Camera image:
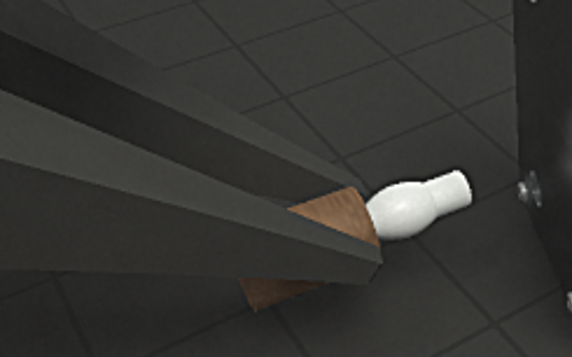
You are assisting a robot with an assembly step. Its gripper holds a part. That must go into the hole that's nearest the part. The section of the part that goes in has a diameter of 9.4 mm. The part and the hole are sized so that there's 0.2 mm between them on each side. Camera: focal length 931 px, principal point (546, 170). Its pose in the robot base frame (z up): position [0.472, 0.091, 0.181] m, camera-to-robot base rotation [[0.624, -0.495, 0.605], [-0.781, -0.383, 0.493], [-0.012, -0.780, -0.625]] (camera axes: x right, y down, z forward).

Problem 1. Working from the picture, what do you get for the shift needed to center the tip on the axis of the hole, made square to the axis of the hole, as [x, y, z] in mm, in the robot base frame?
[-2.3, -3.3, -1.7]
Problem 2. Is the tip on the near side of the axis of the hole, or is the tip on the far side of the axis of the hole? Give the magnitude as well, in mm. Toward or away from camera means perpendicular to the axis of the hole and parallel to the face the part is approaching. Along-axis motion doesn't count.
Hard to tell from this view: somewhere between 9 mm to the near side and 4 mm to the far side. I'd look again from closer, or from another side.
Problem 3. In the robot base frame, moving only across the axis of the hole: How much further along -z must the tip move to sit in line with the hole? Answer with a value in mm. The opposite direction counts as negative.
2
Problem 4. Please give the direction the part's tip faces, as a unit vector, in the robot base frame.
[0.94, -0.34, -0.01]
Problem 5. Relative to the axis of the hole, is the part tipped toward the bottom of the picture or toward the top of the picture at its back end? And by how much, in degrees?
Down, 9°
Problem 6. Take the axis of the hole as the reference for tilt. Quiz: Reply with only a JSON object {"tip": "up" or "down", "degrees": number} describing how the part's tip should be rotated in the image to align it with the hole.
{"tip": "down", "degrees": 9}
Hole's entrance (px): (535, 188)
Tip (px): (463, 187)
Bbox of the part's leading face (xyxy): [455, 171, 471, 204]
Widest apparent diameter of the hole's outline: 37 px
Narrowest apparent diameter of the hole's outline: 8 px
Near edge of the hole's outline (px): (539, 187)
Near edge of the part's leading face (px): (468, 186)
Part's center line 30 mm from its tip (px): (354, 228)
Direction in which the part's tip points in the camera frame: [0.86, -0.33, 0.40]
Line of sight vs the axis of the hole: 78°
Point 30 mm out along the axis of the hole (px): (422, 211)
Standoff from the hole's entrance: 18 mm
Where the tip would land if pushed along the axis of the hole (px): (530, 174)
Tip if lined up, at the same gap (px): (467, 202)
